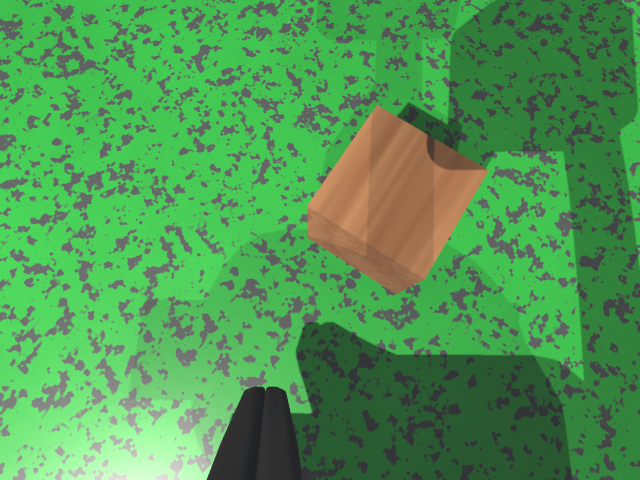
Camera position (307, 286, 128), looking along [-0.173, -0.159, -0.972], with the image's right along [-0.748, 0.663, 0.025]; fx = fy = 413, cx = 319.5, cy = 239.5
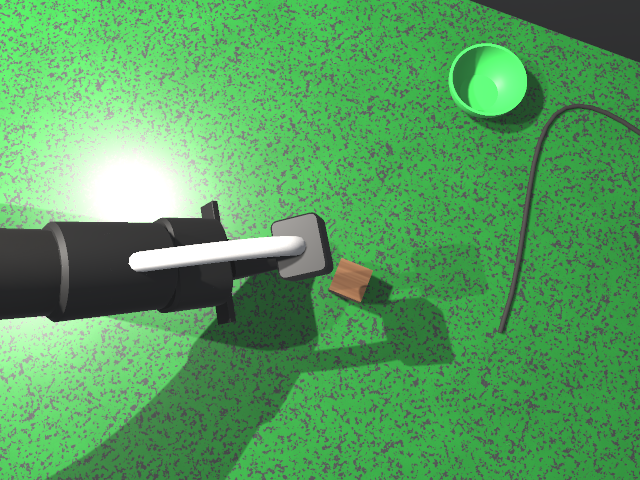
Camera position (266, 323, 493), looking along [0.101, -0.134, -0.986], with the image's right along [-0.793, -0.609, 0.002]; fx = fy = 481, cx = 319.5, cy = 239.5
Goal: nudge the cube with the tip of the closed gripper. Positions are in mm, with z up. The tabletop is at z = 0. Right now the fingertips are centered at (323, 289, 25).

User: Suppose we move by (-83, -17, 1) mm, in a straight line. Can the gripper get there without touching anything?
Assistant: No

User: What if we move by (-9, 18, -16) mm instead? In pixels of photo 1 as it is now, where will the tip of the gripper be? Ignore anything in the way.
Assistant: (340, 419)

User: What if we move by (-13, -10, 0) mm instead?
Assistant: (283, 326)

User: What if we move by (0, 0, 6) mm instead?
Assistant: (264, 400)
